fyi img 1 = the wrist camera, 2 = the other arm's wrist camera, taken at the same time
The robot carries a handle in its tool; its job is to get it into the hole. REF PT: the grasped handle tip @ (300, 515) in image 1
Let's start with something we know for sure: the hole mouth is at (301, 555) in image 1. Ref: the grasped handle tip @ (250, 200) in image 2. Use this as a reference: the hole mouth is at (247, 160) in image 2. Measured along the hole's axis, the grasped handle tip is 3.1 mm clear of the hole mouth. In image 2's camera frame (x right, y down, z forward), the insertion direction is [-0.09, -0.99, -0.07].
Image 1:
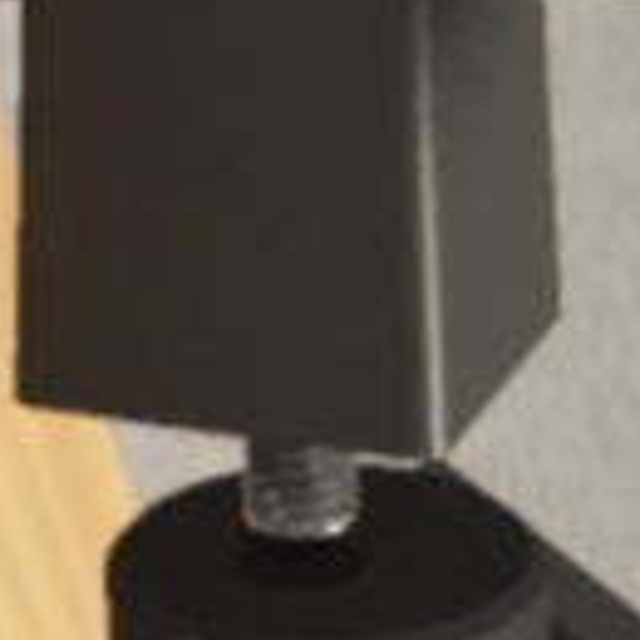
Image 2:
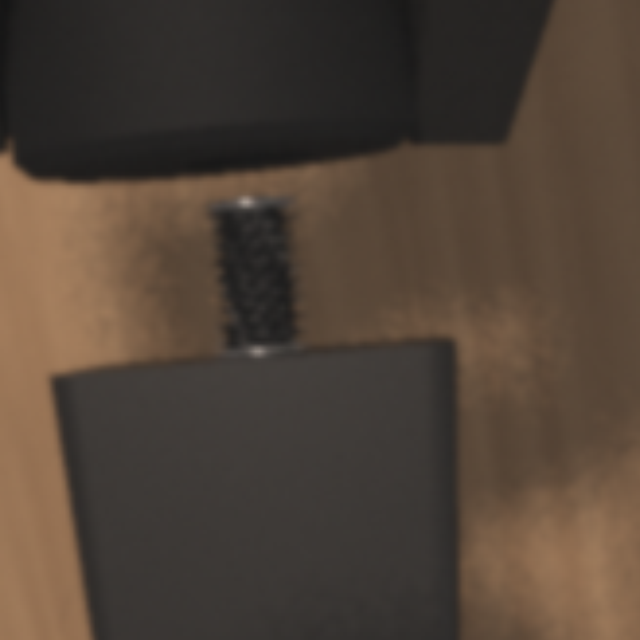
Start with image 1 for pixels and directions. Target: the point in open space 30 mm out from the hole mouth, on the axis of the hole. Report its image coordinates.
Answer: (293, 145)

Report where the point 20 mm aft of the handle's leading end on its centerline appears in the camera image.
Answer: (295, 244)

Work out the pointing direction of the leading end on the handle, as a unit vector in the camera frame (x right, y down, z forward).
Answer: [0.04, 0.93, 0.35]

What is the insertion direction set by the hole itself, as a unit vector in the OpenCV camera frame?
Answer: [0.04, 0.93, 0.35]

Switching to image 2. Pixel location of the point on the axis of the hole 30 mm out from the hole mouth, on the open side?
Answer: (278, 537)

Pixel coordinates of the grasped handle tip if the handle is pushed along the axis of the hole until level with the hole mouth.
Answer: (247, 160)

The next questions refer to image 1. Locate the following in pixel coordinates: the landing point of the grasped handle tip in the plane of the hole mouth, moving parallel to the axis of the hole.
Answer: (301, 555)
